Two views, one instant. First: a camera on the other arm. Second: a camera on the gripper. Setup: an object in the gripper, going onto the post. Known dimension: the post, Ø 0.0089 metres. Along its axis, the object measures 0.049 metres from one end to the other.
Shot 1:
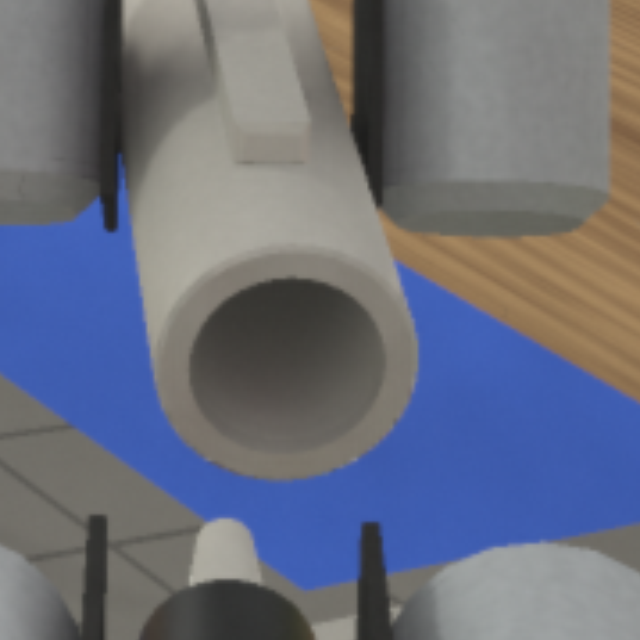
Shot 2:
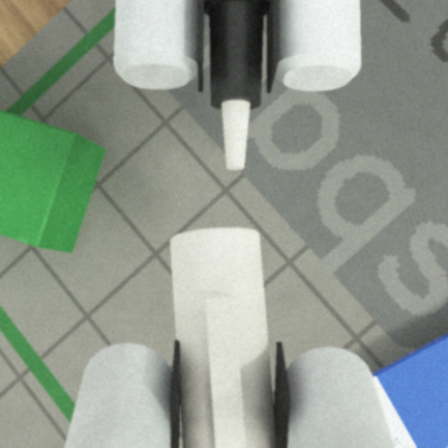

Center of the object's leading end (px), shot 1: (287, 366)
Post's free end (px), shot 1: (224, 543)
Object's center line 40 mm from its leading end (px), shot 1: (215, 62)
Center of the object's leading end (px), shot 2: (214, 235)
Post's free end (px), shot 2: (235, 168)
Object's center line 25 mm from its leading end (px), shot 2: (226, 407)
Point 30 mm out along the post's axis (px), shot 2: (233, 364)
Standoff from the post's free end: 11.2 mm
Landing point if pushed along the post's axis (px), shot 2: (215, 162)
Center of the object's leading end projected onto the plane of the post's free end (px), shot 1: (294, 472)

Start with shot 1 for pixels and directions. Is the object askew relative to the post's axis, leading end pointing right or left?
Right

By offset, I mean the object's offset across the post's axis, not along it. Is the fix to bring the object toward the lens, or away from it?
Away from the lens, 3.6 mm.

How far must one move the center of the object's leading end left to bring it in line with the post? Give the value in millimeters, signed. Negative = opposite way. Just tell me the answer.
+3.4

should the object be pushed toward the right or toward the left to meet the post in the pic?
toward the left

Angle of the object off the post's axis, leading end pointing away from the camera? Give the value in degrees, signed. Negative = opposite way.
+3

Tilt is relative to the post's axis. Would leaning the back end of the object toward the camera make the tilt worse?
Yes
